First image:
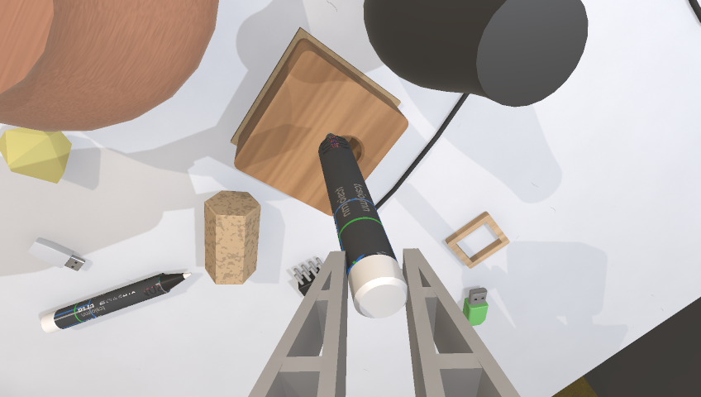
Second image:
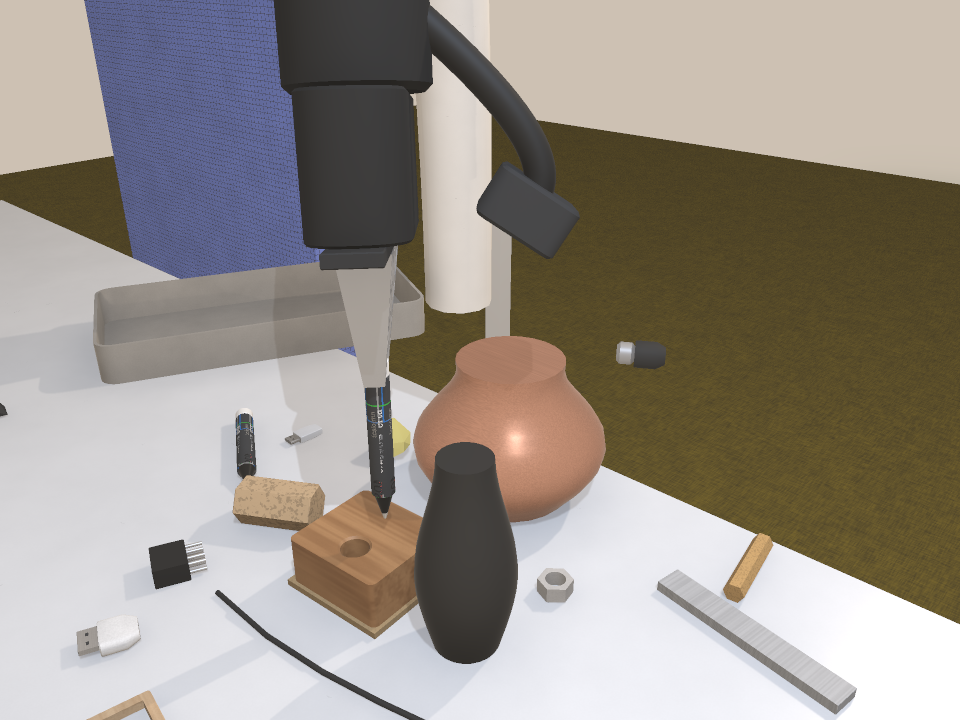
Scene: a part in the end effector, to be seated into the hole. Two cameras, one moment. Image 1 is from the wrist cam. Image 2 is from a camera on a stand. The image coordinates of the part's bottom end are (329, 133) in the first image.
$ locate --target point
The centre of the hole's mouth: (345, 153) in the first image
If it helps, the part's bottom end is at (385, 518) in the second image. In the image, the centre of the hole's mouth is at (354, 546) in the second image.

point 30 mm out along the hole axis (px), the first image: (358, 187)
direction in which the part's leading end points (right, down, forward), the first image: [-0.17, -0.53, 0.83]
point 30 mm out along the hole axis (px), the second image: (350, 496)
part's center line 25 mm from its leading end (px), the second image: (382, 475)
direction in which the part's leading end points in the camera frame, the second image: [0.00, 0.90, 0.44]
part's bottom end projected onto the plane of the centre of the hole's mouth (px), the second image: (386, 536)
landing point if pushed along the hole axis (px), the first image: (325, 123)

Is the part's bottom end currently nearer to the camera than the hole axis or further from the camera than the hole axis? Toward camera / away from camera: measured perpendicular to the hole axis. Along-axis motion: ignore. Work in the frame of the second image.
further

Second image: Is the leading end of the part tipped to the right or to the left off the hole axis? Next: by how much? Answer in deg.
0 degrees

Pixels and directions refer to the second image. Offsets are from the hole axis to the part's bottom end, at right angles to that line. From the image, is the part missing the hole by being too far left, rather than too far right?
No

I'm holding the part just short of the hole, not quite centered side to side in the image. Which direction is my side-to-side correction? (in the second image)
Leftward.
